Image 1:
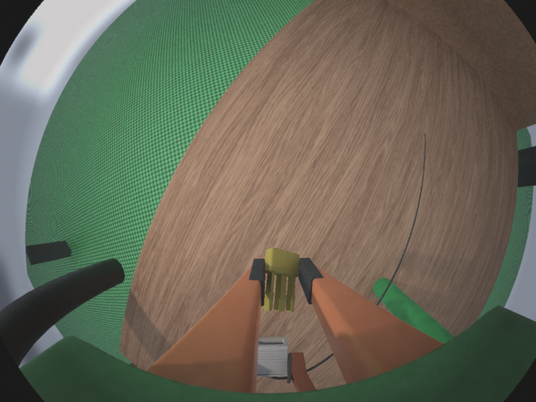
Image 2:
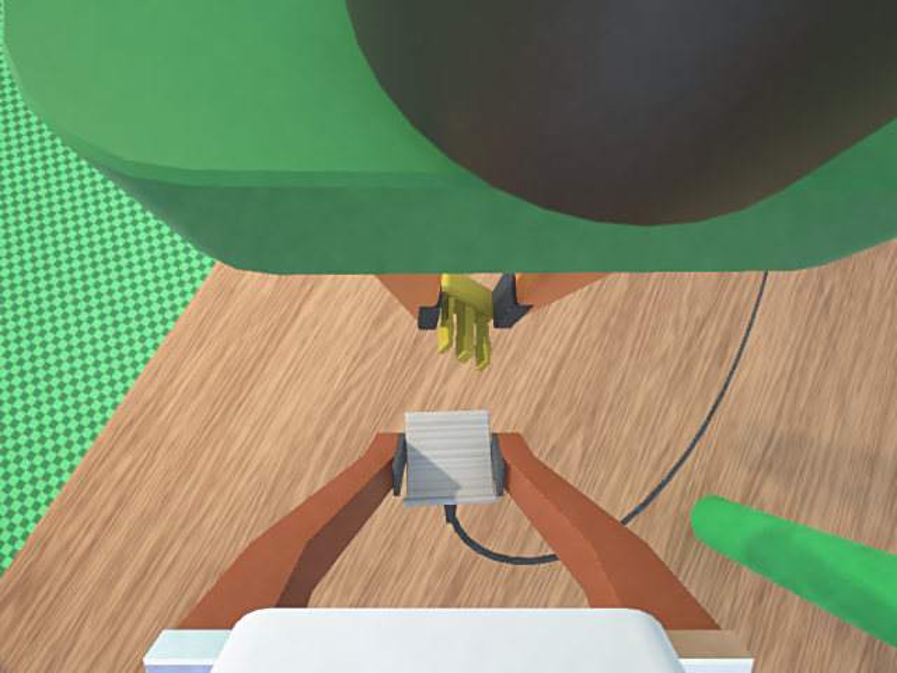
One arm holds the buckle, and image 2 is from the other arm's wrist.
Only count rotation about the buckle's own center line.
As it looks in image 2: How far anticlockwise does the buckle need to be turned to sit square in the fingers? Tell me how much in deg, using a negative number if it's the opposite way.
31.7

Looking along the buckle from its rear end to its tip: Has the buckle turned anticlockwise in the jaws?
Yes

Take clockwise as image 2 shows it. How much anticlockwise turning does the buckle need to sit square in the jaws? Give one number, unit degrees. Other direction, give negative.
31.7

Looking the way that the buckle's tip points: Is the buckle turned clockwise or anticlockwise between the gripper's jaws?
Anticlockwise

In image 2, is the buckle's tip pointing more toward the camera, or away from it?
Toward
